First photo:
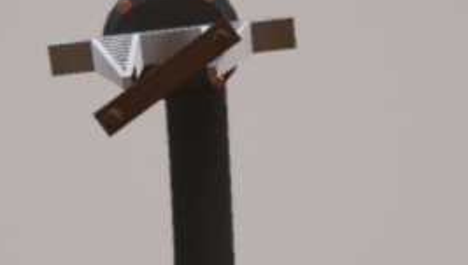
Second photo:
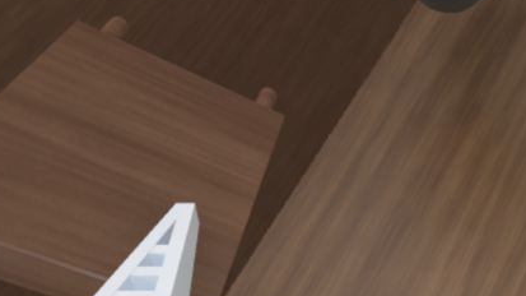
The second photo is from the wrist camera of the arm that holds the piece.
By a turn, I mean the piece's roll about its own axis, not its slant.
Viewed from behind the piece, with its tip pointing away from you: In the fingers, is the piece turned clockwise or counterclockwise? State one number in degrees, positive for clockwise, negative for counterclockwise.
30
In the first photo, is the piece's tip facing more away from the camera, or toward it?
Toward
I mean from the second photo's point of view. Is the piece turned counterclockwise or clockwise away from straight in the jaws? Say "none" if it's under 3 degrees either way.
Clockwise
